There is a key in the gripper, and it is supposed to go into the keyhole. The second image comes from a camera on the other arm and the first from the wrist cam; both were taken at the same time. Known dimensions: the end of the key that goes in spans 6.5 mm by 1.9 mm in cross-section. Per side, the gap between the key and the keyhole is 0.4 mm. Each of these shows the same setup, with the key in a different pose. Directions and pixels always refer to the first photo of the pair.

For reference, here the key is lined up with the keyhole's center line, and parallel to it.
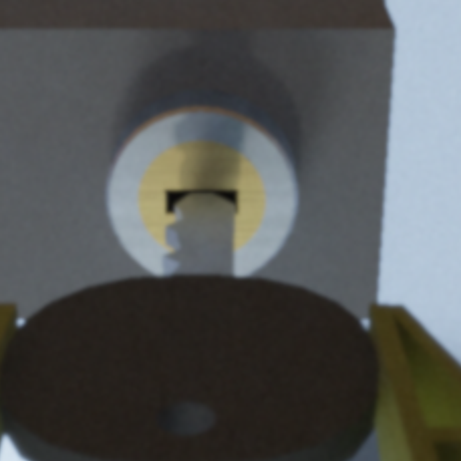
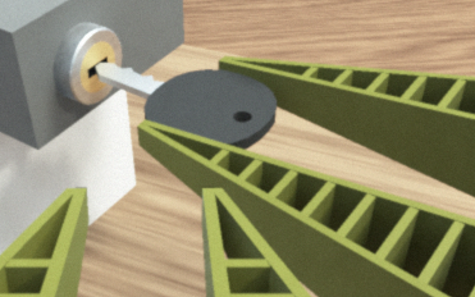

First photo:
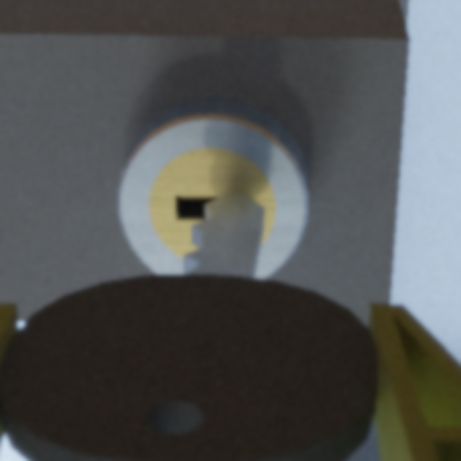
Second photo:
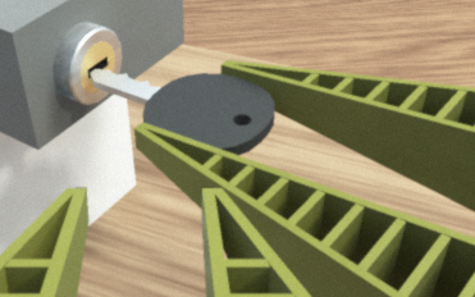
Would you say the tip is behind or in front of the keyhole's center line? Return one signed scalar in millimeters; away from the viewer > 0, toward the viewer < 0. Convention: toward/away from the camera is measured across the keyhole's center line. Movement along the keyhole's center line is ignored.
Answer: -1
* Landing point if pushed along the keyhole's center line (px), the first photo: (234, 201)
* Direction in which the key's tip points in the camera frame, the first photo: [0.10, -0.51, 0.86]

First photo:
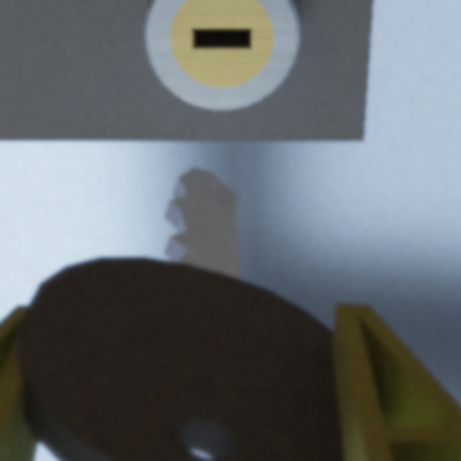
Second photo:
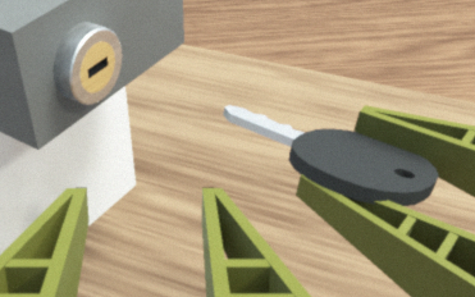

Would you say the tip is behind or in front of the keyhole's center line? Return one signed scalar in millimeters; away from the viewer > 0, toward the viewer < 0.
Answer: 0
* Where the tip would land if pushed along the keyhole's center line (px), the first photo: (207, 39)
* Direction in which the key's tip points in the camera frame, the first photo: [-0.03, -0.60, 0.80]

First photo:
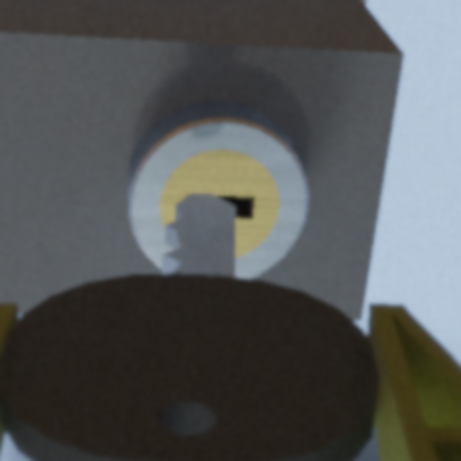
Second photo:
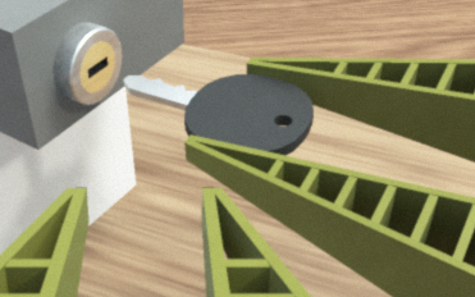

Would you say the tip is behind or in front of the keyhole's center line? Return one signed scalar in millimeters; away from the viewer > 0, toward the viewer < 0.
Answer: -4
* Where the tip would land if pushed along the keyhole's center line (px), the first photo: (196, 177)
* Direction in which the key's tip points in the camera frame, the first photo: [0.00, -0.51, 0.86]

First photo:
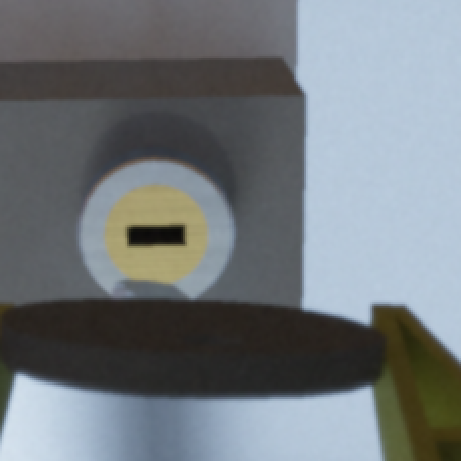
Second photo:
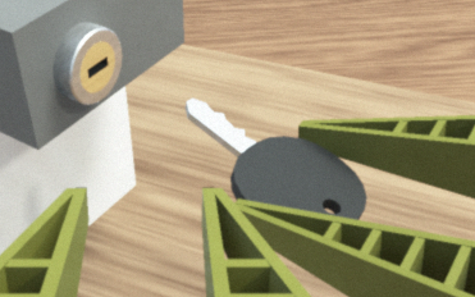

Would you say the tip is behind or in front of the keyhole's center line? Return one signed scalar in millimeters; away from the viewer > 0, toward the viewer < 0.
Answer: -2
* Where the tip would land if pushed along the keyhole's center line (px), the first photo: (135, 216)
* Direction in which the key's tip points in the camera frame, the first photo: [-0.21, -0.19, 0.96]

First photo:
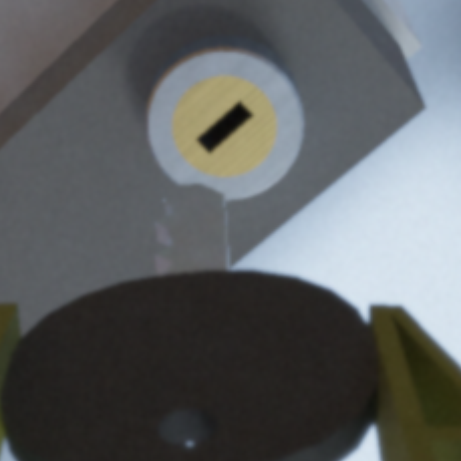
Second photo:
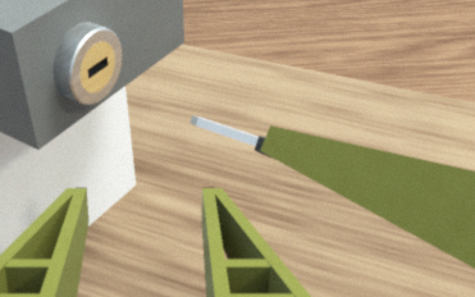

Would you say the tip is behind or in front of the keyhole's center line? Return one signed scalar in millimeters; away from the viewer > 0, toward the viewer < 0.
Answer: -3
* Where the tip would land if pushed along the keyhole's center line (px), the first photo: (199, 100)
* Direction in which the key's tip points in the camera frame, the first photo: [-0.03, -0.55, 0.84]
